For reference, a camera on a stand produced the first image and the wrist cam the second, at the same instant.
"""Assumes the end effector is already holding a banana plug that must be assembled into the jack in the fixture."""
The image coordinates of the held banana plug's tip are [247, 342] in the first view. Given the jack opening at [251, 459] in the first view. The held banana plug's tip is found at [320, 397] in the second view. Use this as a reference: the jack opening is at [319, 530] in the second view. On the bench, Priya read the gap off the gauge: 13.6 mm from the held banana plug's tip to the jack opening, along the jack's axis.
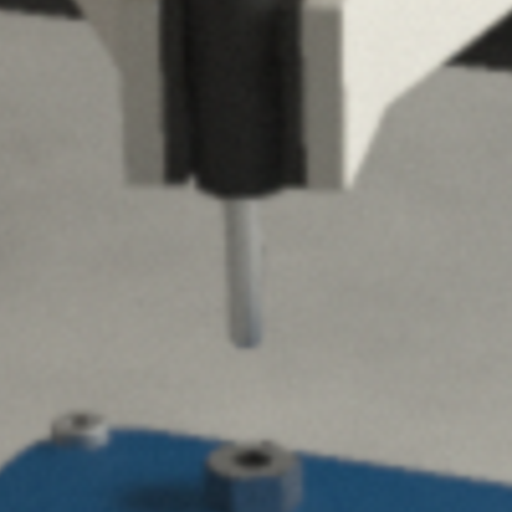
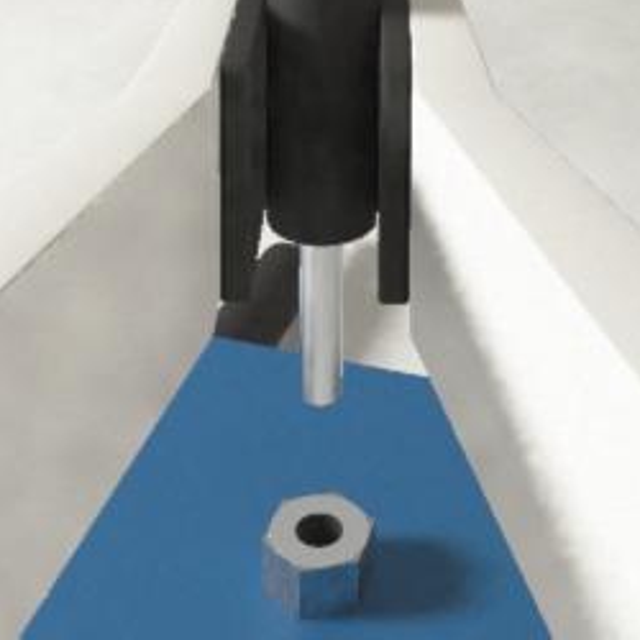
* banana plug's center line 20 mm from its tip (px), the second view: [322, 196]
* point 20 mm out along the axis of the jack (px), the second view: [320, 335]
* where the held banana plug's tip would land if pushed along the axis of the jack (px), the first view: [251, 460]
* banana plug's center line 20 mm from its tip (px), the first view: [240, 164]
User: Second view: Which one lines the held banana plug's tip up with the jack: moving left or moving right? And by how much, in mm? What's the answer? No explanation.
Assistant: 0.0 mm
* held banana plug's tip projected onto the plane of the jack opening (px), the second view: [319, 529]
